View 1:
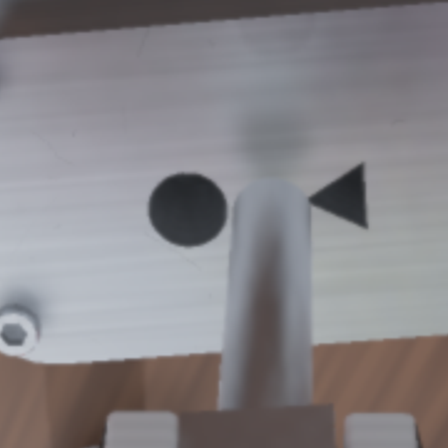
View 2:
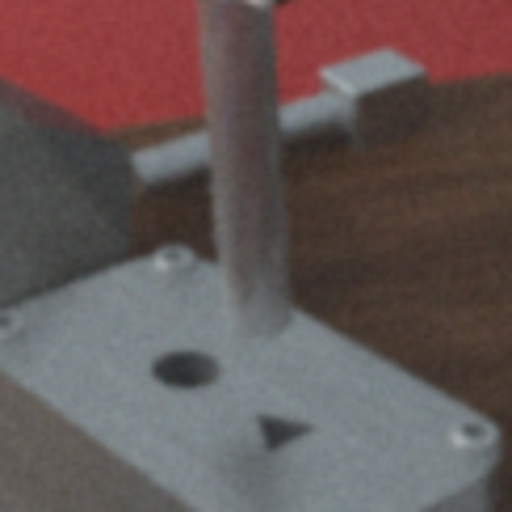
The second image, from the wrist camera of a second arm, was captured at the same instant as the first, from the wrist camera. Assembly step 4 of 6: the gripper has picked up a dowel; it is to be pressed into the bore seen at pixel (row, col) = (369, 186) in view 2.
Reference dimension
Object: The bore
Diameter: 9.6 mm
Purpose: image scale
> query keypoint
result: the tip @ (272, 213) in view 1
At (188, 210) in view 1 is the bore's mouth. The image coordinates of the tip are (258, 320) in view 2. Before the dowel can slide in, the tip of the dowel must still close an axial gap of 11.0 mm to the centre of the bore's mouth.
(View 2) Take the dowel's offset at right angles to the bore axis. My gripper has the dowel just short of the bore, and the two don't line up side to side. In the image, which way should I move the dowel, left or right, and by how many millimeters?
Left, 9 mm

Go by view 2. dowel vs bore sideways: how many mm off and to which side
9 mm, right

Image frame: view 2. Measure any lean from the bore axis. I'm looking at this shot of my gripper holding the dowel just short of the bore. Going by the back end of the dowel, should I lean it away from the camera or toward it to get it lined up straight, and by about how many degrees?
Away from the camera, 2.6°

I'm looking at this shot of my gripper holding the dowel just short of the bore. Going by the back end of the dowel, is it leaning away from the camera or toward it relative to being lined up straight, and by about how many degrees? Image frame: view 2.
Toward the camera, 2.6°

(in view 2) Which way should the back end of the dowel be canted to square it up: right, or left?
It should be canted right.

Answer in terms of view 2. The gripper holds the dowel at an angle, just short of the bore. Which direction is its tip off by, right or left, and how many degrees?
Right, 5.2 degrees

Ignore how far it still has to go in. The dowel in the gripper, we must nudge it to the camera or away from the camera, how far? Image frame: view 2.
Away from the camera, 6 mm.

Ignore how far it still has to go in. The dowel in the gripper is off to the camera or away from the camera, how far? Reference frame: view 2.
To the camera, 6 mm.

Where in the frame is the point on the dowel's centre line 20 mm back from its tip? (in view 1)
(268, 306)

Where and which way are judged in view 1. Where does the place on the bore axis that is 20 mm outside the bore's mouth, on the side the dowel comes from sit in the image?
(180, 280)

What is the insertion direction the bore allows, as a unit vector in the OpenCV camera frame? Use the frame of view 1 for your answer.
[-0.01, -0.51, 0.86]

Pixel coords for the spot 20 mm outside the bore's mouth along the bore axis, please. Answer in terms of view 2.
(188, 235)

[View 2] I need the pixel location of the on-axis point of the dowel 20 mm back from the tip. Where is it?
(248, 181)

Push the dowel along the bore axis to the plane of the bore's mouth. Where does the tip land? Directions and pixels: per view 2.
(256, 393)

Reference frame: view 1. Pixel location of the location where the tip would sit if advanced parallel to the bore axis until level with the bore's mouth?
(271, 177)
